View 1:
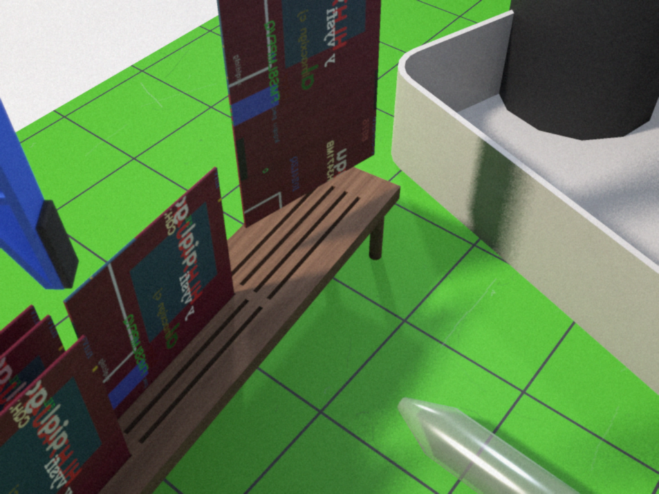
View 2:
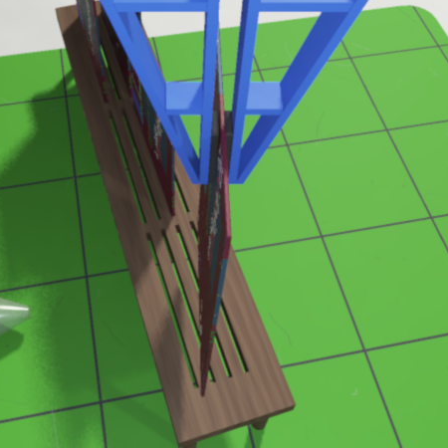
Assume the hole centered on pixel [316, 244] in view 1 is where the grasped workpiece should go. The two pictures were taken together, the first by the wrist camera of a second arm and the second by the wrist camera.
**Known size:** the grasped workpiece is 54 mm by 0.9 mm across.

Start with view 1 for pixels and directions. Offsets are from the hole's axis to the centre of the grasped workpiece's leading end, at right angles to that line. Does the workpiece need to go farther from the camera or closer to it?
Closer to the camera, by 10.7 mm.
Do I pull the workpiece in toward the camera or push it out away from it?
Pull it in toward the camera, 10.7 mm.
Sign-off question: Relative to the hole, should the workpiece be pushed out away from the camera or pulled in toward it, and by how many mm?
In toward the camera, 10.7 mm
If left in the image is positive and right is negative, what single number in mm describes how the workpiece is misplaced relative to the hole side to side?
+1.1 mm
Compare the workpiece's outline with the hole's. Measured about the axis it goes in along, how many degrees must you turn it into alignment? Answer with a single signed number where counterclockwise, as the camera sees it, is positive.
+17 degrees
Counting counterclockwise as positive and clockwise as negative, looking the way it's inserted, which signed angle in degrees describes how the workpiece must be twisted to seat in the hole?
17°
